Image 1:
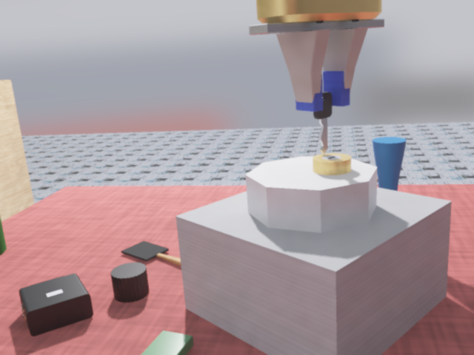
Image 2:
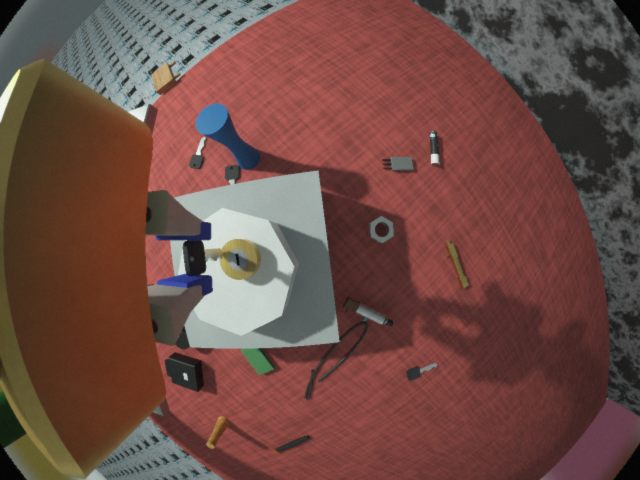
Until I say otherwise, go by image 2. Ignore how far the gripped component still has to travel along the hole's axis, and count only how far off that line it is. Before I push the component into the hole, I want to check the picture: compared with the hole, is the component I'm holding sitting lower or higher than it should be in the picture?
higher
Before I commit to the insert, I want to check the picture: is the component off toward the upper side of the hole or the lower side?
It's off toward the upper side in the picture.
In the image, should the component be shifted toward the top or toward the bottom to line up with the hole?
Toward the bottom
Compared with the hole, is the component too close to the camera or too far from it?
Too far
